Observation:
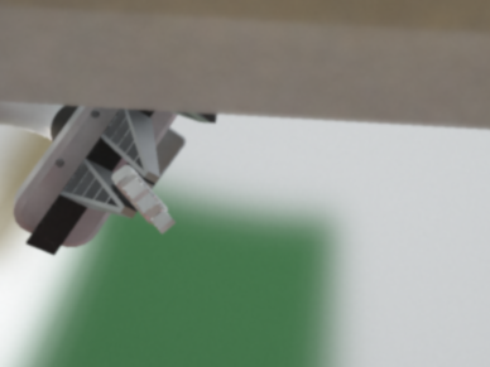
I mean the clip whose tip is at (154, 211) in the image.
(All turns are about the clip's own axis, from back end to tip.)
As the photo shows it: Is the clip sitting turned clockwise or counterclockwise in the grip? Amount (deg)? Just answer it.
19.7° clockwise

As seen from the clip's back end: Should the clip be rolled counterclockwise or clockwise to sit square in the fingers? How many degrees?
19.7° clockwise

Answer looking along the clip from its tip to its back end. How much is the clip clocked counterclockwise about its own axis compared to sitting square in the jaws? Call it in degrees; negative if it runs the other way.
-19.7
